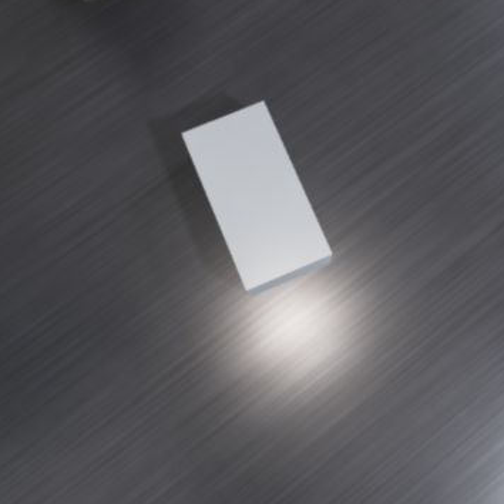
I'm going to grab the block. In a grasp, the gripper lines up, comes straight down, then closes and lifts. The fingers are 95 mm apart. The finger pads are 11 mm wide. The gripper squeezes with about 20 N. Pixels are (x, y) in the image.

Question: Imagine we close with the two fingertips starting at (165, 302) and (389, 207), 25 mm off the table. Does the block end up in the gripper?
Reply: No.
